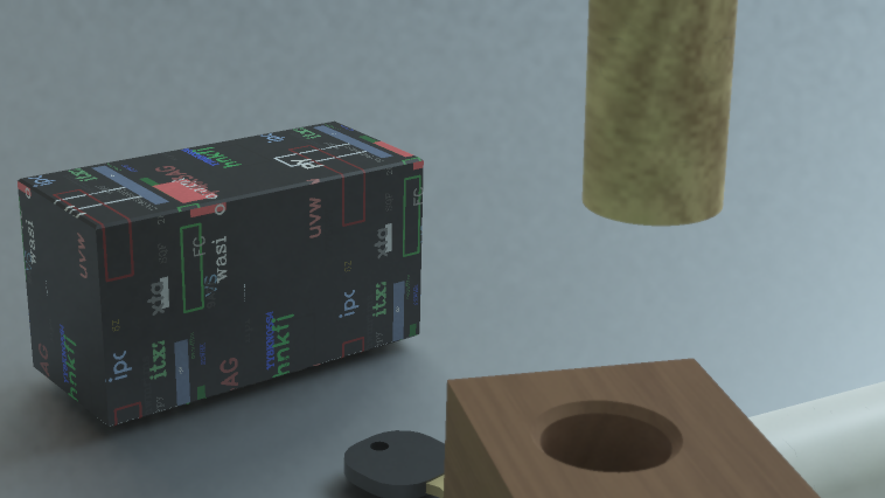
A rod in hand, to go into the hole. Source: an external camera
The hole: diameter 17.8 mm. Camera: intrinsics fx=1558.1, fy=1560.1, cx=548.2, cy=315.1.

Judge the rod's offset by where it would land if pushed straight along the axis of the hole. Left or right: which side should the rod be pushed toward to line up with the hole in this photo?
left
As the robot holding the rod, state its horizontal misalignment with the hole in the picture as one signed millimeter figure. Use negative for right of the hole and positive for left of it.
-3.5 mm
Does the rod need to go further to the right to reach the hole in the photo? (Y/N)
N
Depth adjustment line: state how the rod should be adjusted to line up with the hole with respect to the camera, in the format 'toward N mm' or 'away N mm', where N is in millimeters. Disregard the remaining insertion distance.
away 0.7 mm
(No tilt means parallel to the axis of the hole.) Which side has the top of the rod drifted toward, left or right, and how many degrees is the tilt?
Left, 1.7°
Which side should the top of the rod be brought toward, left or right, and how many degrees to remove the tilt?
Right, 1.7°
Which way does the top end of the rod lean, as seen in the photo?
Left
